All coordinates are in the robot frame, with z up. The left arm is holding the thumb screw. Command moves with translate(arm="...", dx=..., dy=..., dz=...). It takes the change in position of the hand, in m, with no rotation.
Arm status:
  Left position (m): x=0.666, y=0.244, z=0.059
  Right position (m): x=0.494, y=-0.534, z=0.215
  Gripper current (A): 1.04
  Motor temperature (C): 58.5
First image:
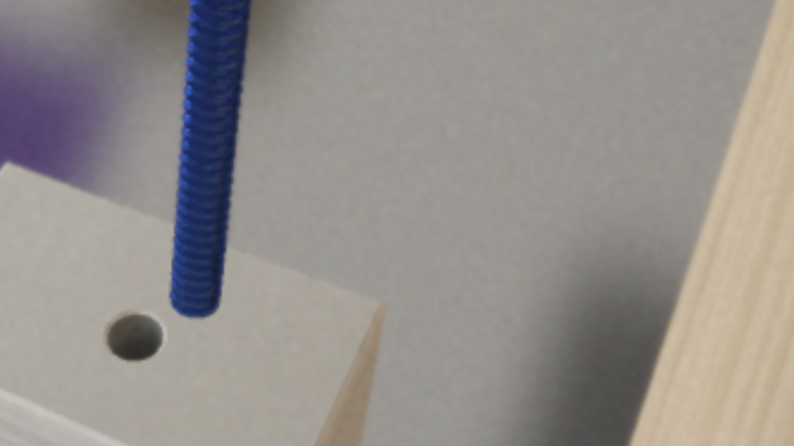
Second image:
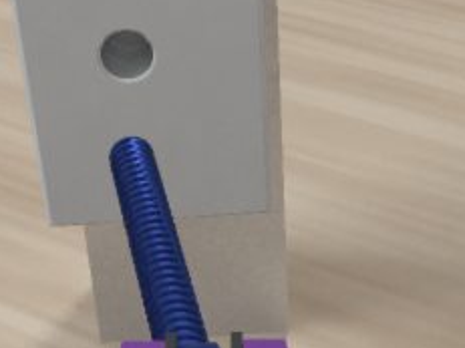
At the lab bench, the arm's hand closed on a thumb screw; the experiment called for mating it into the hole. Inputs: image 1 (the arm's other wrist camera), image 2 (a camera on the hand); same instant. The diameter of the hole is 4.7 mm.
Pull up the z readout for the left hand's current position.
0.059

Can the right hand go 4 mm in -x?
translate(arm="right", dx=-0.004, dy=0.000, dz=0.000)
